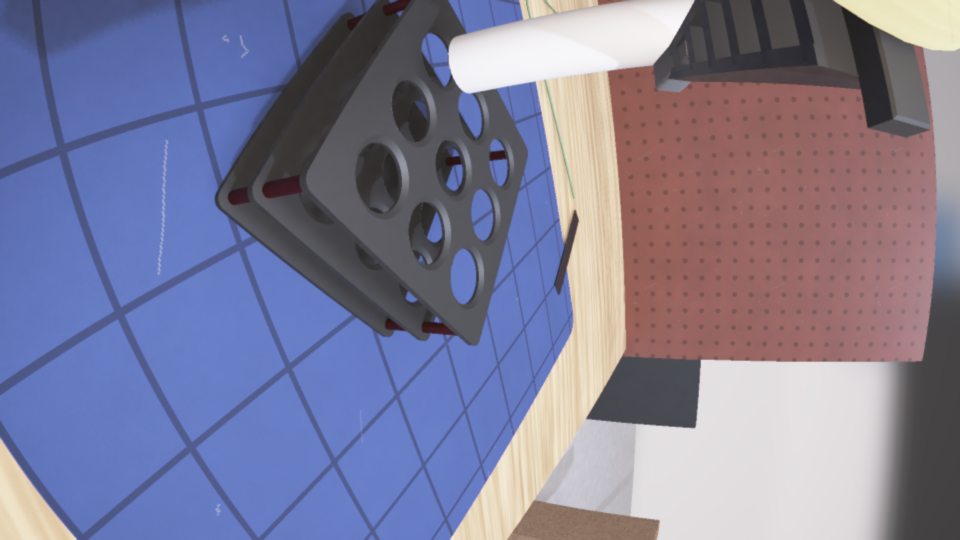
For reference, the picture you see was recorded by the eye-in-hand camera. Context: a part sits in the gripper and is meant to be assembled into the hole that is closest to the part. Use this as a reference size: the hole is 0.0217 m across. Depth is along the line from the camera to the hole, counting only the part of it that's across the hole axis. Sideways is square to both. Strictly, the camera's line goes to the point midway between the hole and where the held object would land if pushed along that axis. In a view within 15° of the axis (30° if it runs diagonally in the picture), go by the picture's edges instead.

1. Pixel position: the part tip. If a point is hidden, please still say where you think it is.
[462, 65]
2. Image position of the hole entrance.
[441, 58]
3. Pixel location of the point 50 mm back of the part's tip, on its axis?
[602, 37]
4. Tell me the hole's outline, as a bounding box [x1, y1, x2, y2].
[424, 31, 456, 86]
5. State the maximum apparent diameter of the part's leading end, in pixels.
52 px
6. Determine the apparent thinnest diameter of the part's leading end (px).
25 px
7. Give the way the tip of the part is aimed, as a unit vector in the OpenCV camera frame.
[-0.88, 0.00, 0.48]
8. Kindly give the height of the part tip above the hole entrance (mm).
11.9 mm
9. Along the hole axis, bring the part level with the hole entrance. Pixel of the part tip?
[433, 72]
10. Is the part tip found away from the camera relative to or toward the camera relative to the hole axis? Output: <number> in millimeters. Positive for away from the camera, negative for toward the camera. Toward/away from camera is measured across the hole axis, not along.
-7.7
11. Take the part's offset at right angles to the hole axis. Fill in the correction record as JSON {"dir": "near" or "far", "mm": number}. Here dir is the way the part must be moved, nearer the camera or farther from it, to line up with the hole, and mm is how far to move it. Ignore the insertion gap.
{"dir": "far", "mm": 7.7}
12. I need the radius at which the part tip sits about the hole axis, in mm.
8.8 mm
